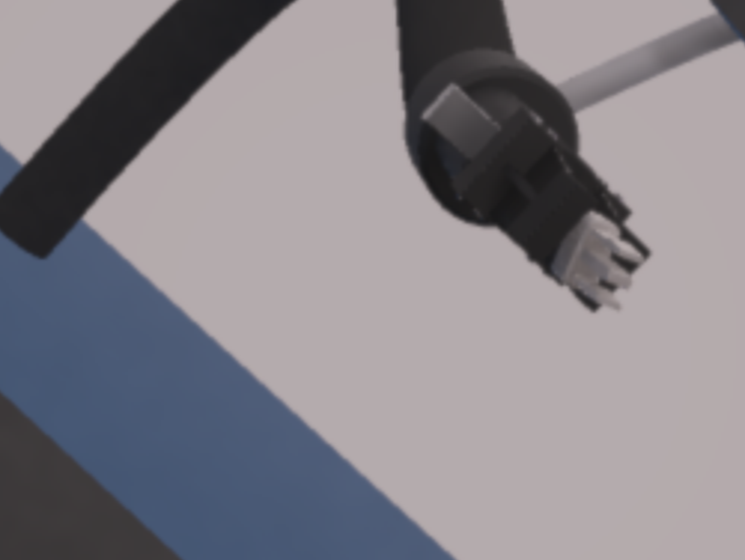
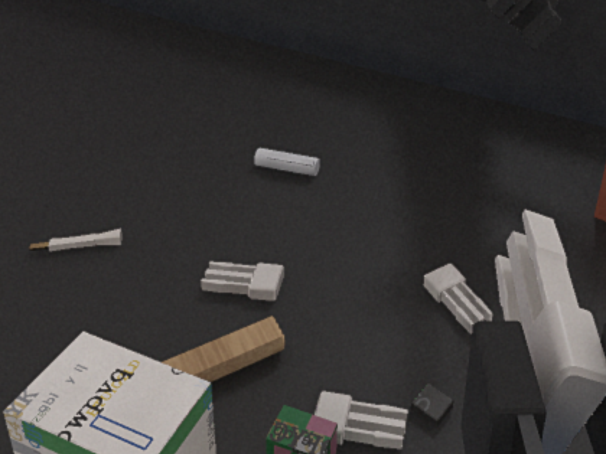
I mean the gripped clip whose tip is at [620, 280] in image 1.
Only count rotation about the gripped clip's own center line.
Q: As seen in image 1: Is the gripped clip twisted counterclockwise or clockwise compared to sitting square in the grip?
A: Counterclockwise
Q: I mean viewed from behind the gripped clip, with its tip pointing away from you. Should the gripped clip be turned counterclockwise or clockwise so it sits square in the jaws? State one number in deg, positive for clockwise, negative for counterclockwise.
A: -19.1
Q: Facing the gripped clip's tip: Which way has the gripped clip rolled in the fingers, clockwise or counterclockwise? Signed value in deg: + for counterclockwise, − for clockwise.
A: 19.1
